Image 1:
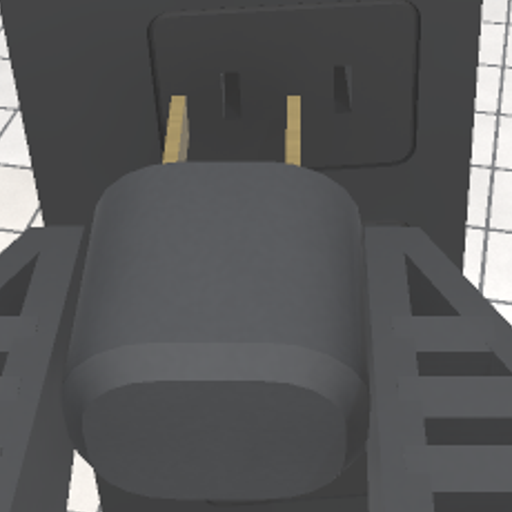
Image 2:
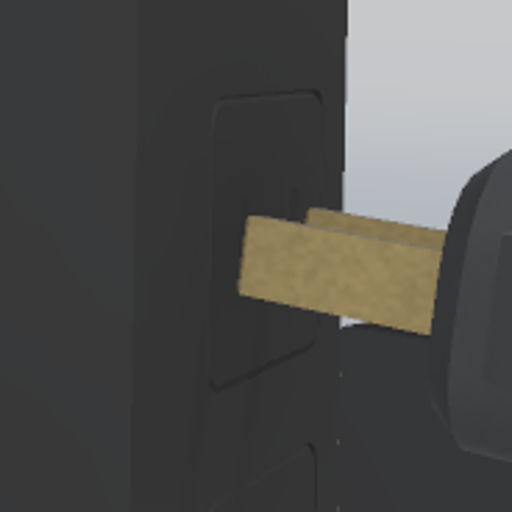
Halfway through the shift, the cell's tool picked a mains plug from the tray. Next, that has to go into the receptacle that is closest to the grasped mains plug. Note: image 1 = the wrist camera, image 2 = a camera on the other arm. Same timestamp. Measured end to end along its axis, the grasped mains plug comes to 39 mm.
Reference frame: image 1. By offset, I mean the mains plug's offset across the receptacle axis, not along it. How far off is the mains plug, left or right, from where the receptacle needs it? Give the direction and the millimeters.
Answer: 6 mm left
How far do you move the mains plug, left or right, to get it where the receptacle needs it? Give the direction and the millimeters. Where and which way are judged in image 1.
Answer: 6 mm right
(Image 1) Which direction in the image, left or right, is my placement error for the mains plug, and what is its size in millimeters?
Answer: Left, 6 mm
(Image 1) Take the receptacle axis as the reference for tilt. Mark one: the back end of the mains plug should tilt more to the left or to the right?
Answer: right
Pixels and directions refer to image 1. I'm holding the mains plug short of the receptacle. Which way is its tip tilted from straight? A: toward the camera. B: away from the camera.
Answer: A
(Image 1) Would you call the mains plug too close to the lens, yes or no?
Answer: No
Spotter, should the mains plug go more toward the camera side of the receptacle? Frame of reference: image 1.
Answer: Yes
